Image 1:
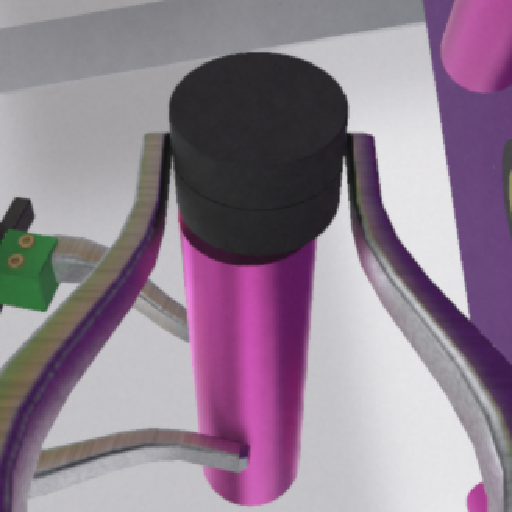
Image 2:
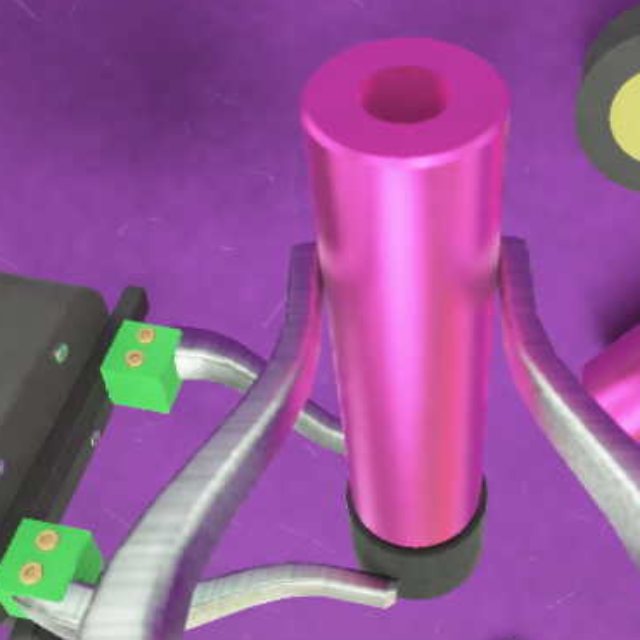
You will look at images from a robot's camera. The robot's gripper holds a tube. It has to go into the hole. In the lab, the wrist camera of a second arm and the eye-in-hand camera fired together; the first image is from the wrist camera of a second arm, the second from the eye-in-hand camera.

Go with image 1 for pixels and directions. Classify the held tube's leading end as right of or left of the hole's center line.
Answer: left

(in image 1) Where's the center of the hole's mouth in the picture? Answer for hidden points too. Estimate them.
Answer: [258, 193]

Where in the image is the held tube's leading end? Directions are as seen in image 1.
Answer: [248, 211]

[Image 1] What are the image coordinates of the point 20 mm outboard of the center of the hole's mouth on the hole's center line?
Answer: [258, 256]

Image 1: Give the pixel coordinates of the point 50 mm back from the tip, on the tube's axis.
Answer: [249, 345]

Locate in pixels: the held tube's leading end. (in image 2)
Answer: [416, 486]

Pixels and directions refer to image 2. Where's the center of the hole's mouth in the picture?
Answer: [416, 490]

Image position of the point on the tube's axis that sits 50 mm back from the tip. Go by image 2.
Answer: [412, 355]

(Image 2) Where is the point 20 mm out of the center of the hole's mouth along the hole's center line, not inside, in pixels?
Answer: [415, 445]

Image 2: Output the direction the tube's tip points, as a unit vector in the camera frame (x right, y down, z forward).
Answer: [0.01, 0.66, 0.75]

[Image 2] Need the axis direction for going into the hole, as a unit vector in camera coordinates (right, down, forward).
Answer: [0.01, 0.66, 0.75]

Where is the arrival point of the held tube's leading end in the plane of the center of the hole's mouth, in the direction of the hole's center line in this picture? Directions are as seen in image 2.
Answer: [416, 498]

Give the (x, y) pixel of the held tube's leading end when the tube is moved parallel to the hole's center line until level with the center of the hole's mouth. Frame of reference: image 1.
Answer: [248, 192]
